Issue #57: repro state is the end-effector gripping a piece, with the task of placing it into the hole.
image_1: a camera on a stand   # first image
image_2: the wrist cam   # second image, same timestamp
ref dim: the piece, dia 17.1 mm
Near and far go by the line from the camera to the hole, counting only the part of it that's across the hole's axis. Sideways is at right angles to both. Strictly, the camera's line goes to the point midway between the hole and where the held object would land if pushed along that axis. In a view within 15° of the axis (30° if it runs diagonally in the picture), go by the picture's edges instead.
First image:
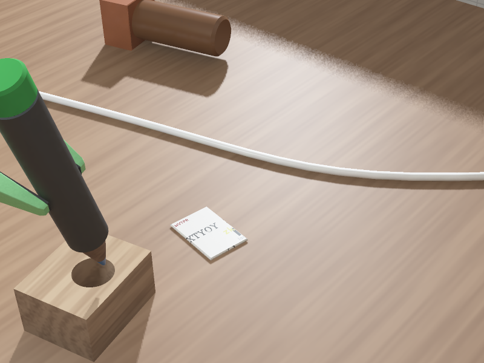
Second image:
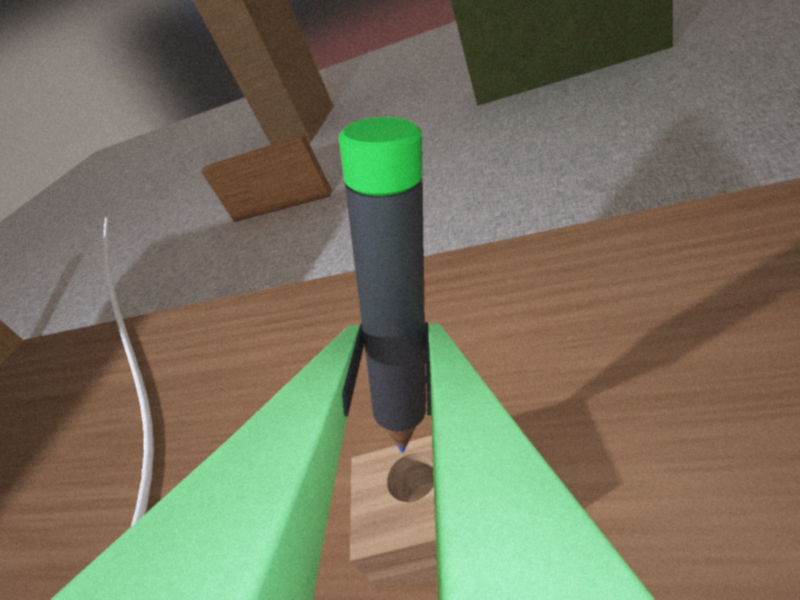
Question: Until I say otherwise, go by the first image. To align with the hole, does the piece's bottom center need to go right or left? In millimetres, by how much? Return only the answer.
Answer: 4.9 mm left
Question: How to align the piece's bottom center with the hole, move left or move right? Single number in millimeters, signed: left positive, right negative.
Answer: 4.9
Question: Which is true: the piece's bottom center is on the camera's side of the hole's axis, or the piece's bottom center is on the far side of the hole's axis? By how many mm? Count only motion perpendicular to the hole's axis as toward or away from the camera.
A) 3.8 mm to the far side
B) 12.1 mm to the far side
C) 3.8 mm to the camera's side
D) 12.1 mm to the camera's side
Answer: C
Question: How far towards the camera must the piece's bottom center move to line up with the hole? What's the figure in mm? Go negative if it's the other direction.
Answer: -3.8
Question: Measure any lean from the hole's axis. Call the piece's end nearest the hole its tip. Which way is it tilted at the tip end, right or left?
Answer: right
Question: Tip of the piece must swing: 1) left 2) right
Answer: 1
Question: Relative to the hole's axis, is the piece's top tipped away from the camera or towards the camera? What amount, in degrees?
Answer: 13° towards
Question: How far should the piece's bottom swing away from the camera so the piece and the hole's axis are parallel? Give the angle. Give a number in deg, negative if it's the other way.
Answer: -13
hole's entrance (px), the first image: [93, 272]
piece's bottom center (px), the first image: [103, 263]
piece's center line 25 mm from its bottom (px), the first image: [85, 230]
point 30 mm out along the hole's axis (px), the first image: [83, 217]
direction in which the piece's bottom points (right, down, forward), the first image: [0.16, 0.60, 0.78]
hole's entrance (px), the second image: [411, 476]
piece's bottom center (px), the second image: [402, 450]
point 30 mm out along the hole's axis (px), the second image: [380, 426]
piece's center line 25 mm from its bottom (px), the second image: [398, 403]
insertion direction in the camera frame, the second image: [0.33, 0.72, 0.60]
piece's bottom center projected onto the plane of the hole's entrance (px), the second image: [408, 461]
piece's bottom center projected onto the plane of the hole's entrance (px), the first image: [105, 276]
